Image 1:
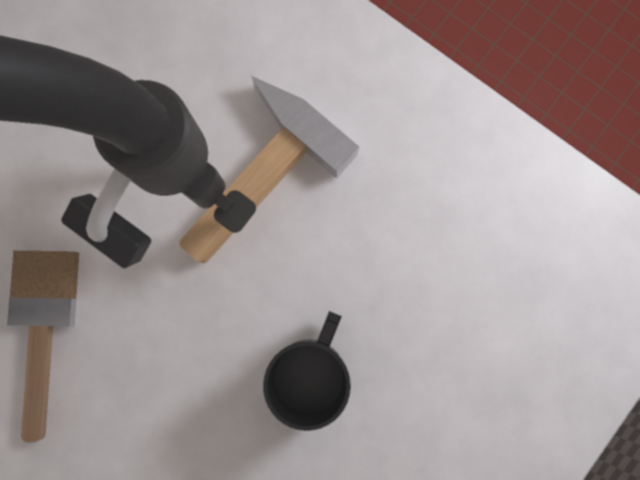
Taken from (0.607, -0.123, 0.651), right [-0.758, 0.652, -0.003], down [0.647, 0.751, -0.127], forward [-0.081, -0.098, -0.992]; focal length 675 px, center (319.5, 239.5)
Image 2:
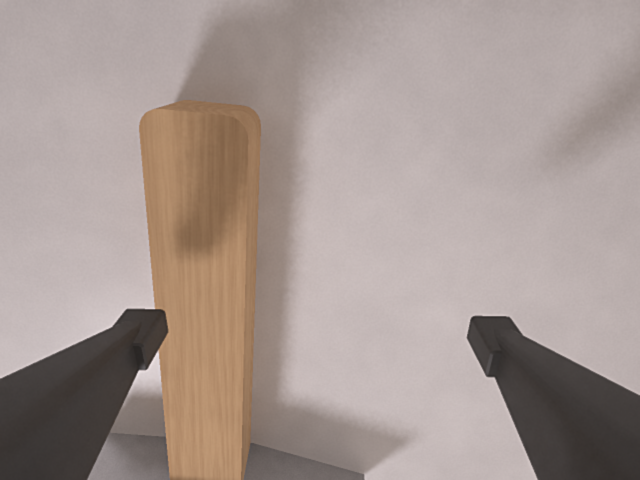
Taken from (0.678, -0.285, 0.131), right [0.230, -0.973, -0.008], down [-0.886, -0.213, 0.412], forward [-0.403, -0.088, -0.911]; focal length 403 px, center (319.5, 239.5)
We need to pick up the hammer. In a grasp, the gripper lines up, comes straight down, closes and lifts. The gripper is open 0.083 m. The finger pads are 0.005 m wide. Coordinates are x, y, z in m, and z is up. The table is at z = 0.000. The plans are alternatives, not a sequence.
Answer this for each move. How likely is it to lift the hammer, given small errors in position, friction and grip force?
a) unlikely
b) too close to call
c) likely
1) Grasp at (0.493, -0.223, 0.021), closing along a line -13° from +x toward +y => a
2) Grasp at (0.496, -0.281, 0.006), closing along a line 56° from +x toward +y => b
